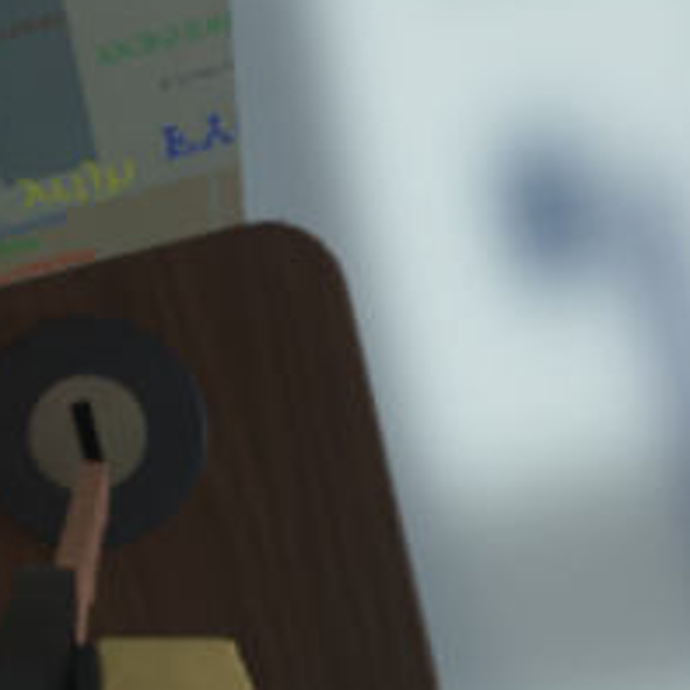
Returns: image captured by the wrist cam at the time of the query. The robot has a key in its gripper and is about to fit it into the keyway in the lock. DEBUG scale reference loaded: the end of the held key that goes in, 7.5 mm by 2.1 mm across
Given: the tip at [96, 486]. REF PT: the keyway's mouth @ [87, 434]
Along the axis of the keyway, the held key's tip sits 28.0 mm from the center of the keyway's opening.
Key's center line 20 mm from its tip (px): [72, 596]
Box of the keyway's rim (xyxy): [69, 398, 105, 469]
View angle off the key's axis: 25.2 degrees
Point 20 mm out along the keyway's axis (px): [83, 455]
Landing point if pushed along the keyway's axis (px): [99, 450]
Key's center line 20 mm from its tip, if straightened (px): [94, 526]

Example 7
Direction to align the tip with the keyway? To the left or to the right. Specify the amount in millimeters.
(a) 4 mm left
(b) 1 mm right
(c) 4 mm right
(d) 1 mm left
d

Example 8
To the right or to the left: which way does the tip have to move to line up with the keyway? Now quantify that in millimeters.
1 mm left

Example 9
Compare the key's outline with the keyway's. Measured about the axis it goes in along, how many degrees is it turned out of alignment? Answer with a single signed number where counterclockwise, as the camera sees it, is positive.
-14.6 degrees

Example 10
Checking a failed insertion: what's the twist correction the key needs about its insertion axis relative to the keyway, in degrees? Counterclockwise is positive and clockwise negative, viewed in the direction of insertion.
14.6°

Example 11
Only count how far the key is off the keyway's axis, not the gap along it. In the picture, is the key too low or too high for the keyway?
It's too low in the picture.

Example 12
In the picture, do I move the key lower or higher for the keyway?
Move it higher in the picture.

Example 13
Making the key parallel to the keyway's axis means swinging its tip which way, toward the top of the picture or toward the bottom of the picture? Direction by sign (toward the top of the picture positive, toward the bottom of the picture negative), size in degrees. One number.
-16.0

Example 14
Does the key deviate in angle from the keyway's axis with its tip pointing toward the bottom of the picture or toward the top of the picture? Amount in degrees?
16.0 degrees up
